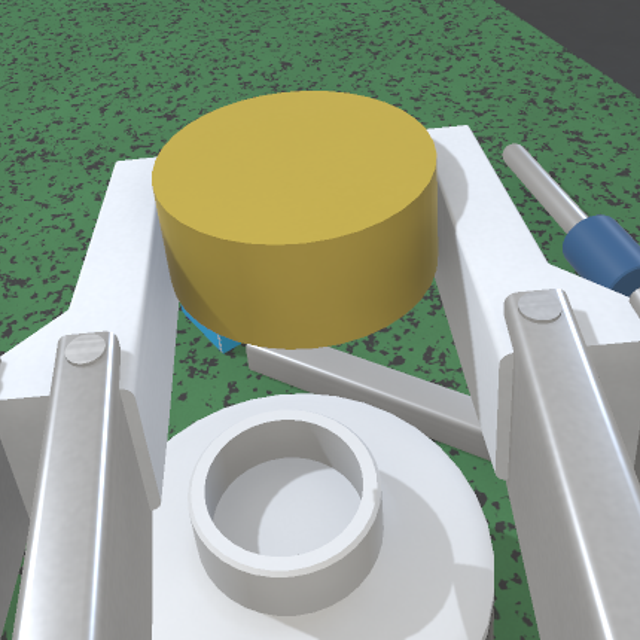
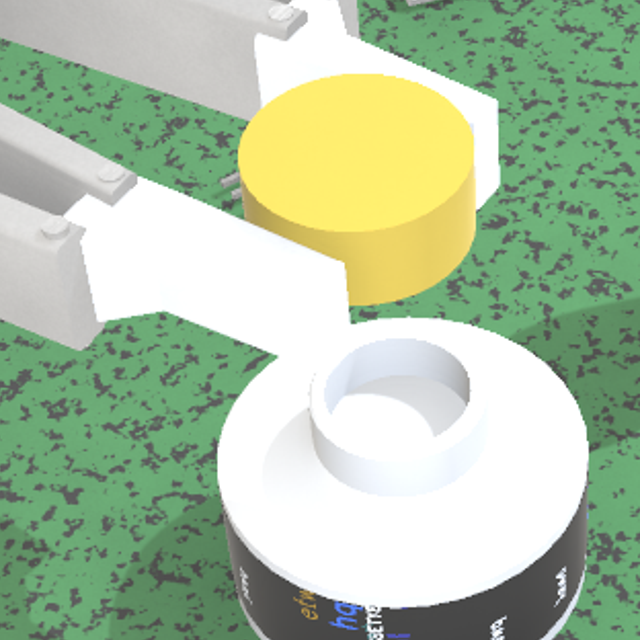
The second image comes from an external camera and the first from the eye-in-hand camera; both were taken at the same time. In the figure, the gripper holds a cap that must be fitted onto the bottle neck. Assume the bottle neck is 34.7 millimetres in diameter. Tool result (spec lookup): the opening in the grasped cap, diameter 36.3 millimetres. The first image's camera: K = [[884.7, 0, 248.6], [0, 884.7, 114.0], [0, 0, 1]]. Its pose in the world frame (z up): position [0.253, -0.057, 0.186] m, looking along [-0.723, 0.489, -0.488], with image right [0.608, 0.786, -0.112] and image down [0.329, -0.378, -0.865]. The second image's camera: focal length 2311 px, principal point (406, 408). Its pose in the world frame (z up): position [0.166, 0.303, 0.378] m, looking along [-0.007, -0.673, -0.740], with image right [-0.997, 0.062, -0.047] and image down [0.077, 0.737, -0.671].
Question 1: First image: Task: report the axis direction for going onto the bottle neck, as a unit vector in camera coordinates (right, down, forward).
[0.11, 0.87, 0.49]
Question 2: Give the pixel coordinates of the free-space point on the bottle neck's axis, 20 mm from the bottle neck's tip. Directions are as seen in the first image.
(272, 404)
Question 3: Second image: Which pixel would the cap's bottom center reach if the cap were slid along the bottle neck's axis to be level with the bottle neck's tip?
(377, 417)
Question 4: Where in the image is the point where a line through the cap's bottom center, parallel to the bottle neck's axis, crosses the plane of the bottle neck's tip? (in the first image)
(325, 476)
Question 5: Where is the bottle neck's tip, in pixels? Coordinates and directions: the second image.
(397, 390)
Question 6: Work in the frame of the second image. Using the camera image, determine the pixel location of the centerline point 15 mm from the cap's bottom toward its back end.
(356, 161)
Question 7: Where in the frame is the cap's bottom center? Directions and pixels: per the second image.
(361, 225)
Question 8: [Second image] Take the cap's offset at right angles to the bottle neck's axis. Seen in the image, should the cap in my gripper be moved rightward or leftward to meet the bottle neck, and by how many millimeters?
Rightward, 4.2 mm
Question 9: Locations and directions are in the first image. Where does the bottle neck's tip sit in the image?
(283, 483)
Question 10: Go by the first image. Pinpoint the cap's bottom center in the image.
(302, 255)
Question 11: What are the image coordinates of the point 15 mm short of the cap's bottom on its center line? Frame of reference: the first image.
(293, 172)
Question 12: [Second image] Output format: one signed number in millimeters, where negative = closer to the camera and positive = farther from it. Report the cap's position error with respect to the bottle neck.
-6.4
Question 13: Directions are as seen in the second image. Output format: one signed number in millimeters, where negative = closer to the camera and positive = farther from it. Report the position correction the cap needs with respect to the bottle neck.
6.4
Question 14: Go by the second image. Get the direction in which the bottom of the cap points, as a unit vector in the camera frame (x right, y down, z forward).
[0.04, 0.67, 0.74]
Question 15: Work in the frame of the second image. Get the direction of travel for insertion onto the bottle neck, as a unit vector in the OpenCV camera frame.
[0.05, 0.67, 0.74]
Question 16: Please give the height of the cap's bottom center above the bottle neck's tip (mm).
50.2 mm
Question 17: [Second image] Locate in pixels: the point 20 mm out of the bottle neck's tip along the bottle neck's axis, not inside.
(392, 318)
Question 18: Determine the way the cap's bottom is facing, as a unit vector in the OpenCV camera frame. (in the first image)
[0.11, 0.87, 0.48]
